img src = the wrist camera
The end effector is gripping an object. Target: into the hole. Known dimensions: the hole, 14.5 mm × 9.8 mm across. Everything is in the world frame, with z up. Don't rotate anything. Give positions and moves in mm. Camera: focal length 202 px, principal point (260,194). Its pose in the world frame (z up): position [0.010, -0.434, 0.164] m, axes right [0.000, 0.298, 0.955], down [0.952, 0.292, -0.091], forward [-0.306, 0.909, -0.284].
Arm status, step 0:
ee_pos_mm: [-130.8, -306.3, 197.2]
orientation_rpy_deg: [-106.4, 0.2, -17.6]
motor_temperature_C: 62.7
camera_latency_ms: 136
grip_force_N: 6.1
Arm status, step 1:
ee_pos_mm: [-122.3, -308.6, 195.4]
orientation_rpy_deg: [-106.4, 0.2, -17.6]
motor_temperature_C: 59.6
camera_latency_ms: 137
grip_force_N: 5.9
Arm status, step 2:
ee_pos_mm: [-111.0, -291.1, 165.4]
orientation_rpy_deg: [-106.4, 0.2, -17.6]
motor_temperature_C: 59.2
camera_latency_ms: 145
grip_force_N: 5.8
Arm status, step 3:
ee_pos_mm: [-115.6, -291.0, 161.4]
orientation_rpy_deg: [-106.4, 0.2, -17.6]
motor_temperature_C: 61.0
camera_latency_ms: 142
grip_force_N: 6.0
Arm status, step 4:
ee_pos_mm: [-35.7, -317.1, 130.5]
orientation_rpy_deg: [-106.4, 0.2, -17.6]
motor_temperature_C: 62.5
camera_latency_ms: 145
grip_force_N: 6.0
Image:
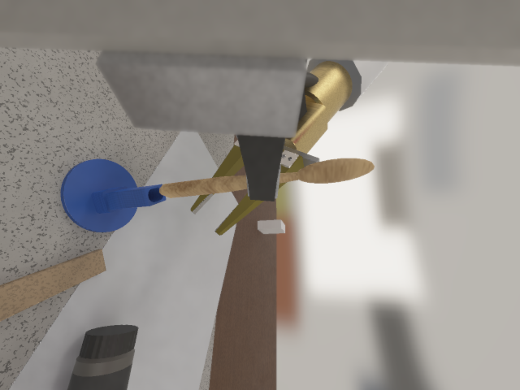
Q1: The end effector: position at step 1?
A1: [-122.3, -308.6, 195.4]

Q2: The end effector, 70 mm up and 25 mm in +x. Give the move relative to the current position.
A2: [25.0, 0.0, 70.0]
